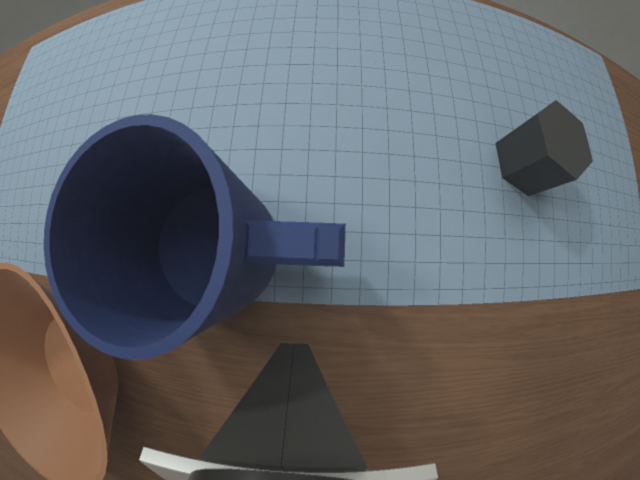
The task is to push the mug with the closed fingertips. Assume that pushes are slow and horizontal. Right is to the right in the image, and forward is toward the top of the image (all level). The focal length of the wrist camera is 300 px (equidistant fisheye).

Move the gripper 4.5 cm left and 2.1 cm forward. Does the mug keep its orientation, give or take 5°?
No
